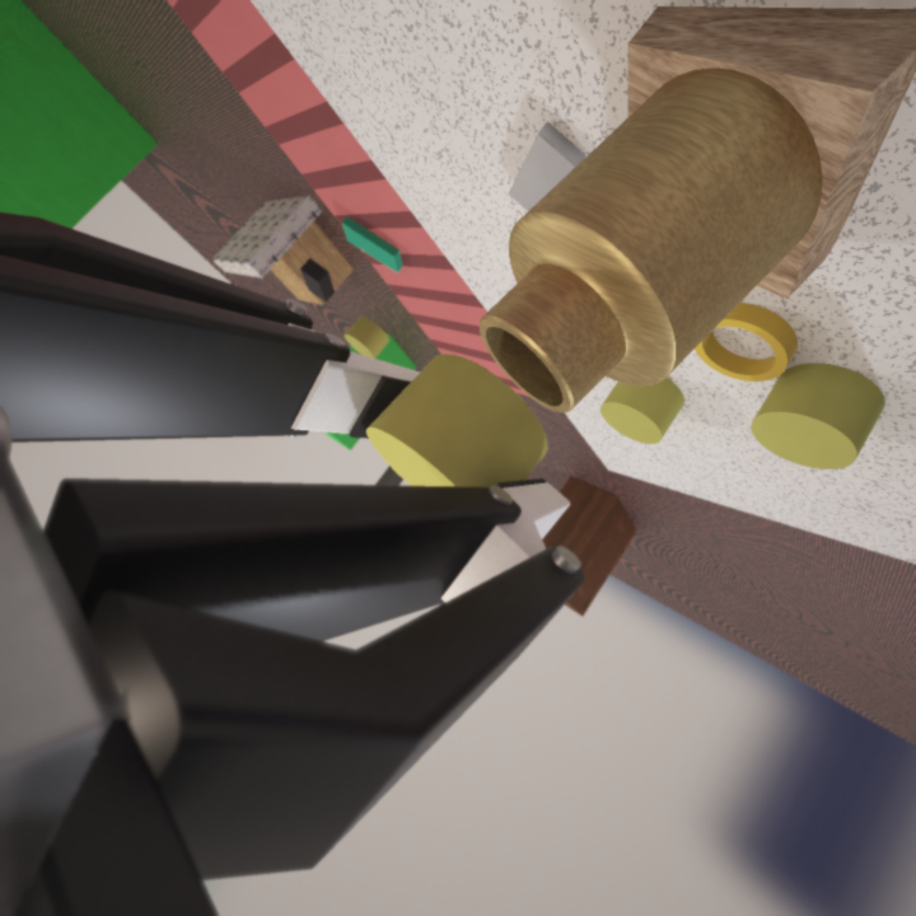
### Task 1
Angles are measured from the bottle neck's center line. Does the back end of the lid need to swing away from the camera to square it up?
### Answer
Yes
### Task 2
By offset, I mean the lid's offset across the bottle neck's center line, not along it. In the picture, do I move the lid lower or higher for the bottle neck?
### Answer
Move it higher in the picture.
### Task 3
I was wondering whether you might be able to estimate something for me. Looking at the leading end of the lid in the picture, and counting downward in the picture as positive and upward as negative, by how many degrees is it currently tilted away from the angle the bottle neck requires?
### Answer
-4°
